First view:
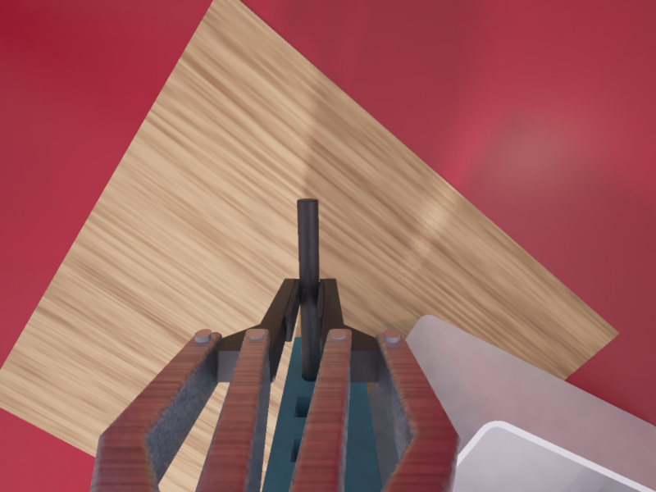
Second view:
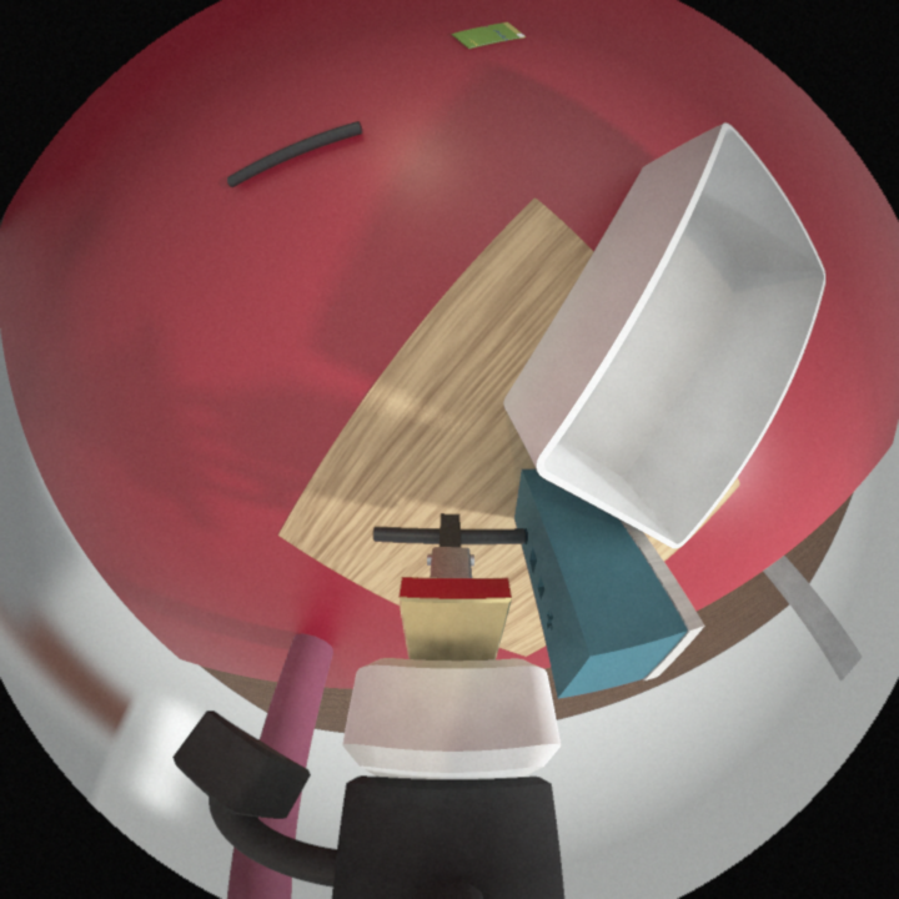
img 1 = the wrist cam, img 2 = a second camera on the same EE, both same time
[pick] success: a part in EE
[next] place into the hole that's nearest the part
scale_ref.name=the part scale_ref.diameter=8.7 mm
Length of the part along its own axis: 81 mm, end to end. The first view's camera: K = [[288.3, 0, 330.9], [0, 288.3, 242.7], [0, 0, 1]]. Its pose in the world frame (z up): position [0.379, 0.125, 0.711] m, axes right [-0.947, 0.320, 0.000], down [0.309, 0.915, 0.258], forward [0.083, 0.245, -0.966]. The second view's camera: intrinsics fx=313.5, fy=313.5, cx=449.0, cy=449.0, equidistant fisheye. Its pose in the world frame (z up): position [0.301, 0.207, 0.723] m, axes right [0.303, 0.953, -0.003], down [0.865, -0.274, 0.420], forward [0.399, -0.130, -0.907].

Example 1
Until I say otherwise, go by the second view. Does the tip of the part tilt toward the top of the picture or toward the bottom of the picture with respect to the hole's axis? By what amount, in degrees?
0°
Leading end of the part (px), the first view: [311, 372]
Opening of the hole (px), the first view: [311, 374]
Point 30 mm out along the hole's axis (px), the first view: [310, 317]
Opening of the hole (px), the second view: [526, 536]
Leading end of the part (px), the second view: [524, 536]
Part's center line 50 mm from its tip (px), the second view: [431, 536]
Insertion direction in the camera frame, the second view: [1.00, 0.02, 0.00]
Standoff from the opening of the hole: 1.0 mm
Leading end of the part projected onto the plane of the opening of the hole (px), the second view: [525, 536]
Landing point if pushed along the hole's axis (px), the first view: [311, 374]
